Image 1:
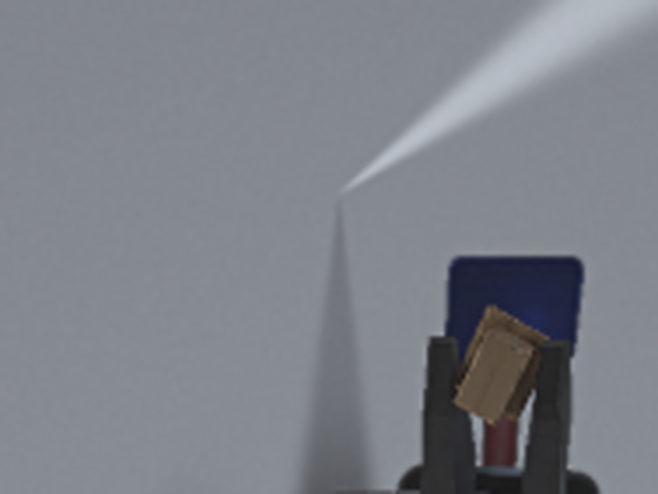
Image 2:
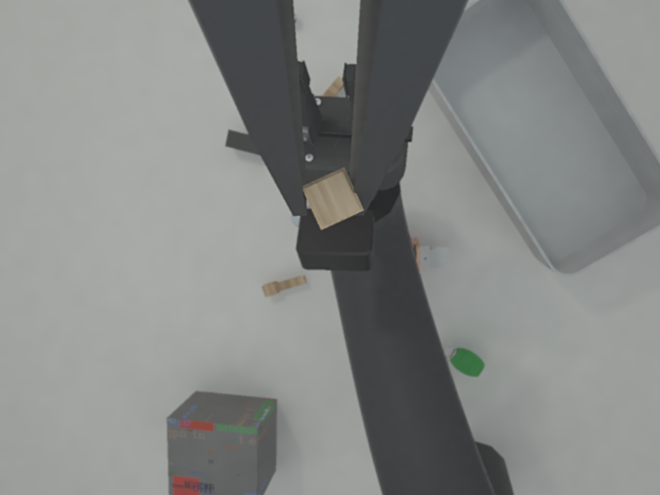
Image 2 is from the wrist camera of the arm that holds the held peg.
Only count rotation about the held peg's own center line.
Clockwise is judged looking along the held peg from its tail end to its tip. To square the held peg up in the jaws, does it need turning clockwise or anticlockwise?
clockwise

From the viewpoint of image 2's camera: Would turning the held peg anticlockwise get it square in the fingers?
no

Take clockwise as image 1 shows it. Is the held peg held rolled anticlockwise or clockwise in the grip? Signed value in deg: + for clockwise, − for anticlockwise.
24

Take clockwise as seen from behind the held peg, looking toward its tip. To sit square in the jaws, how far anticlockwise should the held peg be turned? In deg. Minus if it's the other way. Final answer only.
-24
